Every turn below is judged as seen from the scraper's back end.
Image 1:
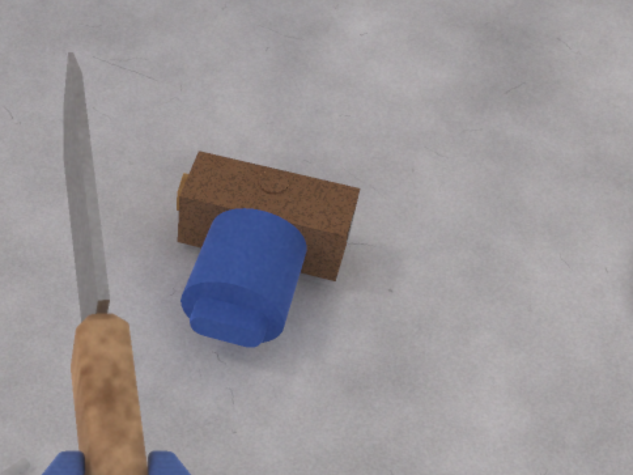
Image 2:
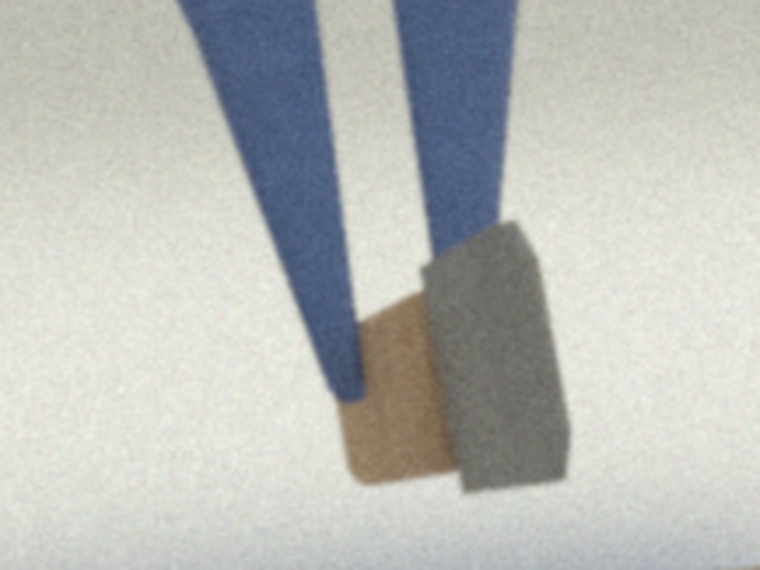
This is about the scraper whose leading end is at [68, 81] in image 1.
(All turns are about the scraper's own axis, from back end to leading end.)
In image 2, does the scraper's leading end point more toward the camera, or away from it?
Toward
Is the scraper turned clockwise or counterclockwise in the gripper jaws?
Clockwise
